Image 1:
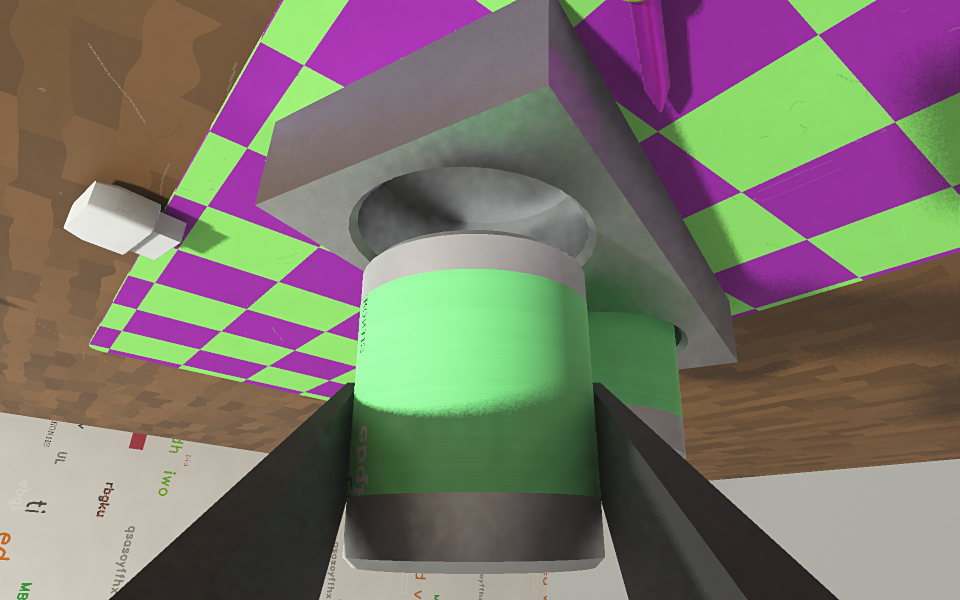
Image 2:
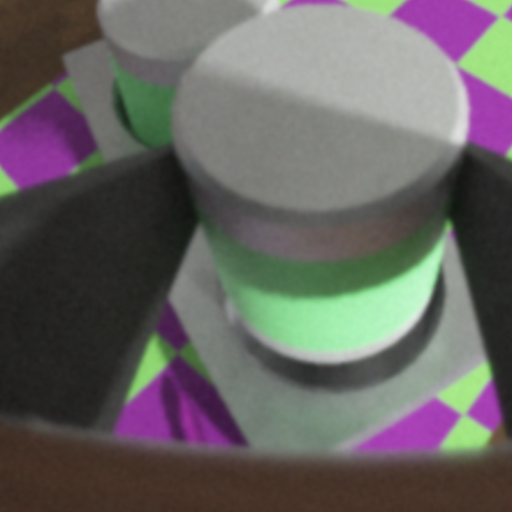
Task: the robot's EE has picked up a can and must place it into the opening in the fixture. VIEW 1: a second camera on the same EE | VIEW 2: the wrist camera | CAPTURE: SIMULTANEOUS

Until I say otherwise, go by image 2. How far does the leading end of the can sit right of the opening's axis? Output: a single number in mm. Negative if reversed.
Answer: -1
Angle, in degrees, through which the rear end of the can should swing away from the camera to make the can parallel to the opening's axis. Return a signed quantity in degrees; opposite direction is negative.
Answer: -3
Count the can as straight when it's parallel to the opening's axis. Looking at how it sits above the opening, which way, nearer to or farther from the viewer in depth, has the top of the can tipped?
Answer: Away from the viewer
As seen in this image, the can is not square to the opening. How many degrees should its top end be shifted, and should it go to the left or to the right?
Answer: 3 degrees, to the right
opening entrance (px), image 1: (472, 242)
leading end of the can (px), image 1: (473, 277)
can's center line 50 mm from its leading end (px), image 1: (473, 483)
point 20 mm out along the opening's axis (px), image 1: (467, 313)
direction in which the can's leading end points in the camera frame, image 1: [0.00, -0.93, 0.36]
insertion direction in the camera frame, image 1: [0.05, -0.91, 0.41]
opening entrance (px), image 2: (331, 282)
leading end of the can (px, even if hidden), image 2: (328, 267)
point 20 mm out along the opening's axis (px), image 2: (333, 251)
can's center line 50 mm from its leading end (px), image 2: (321, 149)
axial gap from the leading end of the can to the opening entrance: 10 mm
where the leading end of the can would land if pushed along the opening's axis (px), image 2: (327, 282)
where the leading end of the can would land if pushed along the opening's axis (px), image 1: (475, 243)
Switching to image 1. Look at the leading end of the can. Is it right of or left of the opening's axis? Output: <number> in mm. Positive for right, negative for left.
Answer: 1
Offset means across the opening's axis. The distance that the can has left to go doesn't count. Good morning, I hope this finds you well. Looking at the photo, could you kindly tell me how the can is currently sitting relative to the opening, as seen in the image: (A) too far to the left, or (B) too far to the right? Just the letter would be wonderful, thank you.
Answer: B
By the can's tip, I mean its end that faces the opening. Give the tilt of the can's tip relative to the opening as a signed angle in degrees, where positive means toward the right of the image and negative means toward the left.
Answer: -3°
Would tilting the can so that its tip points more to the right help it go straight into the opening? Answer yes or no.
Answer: yes
